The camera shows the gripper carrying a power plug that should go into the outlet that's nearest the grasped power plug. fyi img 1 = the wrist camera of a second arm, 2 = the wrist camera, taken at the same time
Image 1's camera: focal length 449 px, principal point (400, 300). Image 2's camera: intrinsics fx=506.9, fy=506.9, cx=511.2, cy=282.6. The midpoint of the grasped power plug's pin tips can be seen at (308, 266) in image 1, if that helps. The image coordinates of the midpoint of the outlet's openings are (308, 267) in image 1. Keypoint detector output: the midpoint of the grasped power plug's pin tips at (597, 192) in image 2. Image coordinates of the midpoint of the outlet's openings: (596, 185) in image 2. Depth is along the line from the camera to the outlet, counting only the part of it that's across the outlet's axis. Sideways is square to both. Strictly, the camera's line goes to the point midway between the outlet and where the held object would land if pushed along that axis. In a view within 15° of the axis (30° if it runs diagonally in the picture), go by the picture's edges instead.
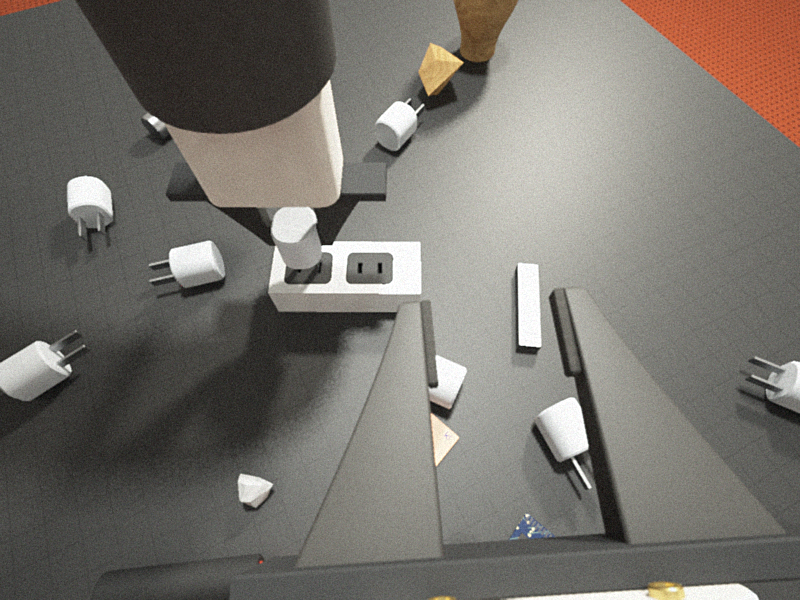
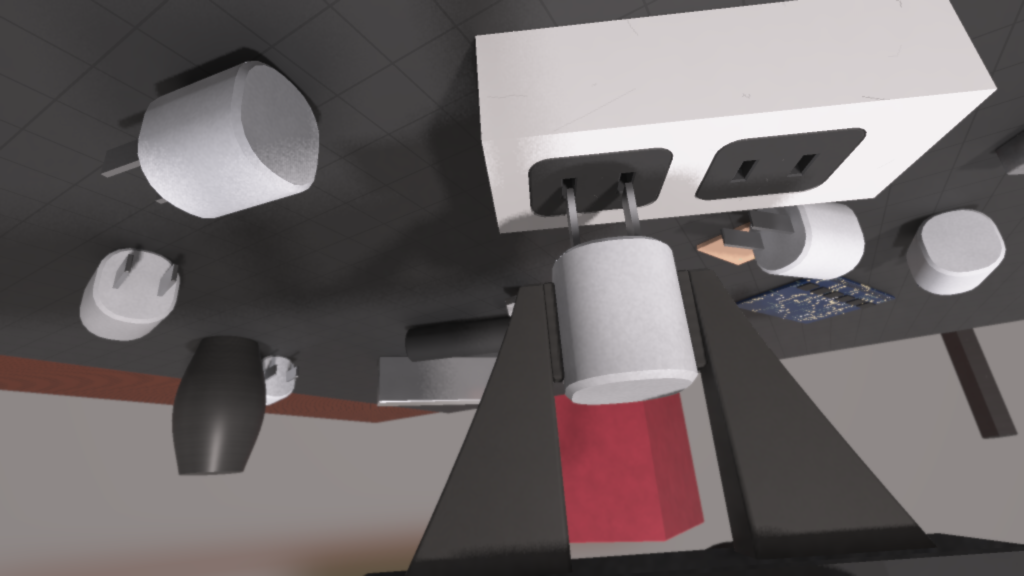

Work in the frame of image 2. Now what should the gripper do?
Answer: It's lined up and straight, so guide it straight in.
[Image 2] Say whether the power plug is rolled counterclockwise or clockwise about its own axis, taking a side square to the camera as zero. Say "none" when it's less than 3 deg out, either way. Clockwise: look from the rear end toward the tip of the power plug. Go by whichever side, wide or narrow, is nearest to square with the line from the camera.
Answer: Clockwise
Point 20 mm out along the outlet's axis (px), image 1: (302, 250)
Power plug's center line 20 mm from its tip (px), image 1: (301, 248)
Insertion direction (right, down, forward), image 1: [0.01, 0.45, 0.89]
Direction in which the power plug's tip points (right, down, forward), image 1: [0.01, 0.46, 0.89]
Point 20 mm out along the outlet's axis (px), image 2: (609, 267)
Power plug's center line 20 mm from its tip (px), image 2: (610, 274)
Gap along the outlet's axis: 1.7 mm
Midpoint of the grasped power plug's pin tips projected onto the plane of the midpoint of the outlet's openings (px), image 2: (596, 185)
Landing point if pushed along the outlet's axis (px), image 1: (308, 267)
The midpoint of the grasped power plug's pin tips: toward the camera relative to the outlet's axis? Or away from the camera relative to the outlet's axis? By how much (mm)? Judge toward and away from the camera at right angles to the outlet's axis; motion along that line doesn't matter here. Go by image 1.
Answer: 0.1 mm away
